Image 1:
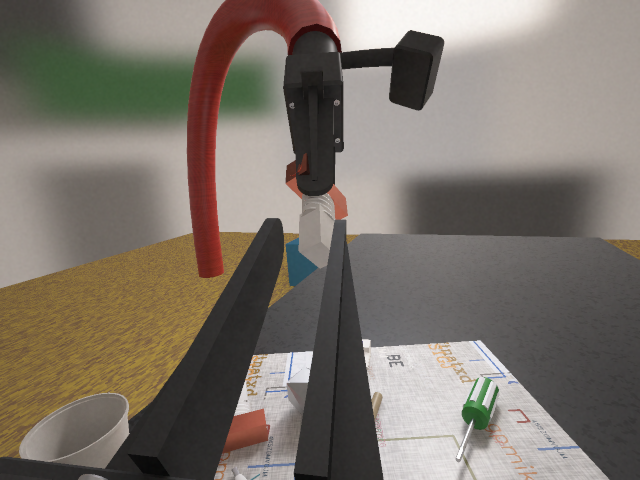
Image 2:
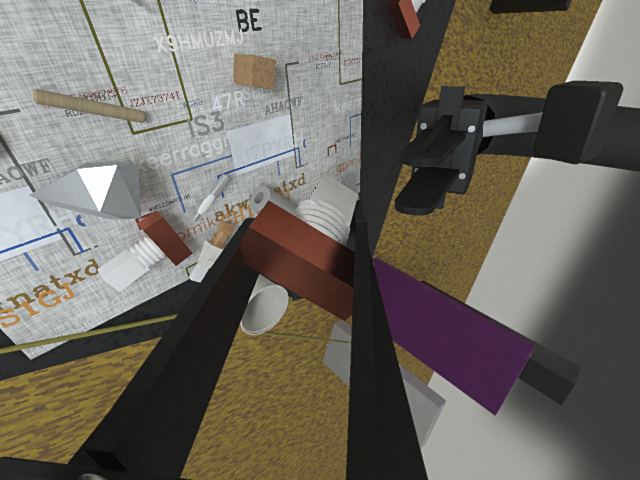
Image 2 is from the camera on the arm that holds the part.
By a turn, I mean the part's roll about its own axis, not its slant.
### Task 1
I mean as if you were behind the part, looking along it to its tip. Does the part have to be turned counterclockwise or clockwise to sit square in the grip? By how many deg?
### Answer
counterclockwise, 32°
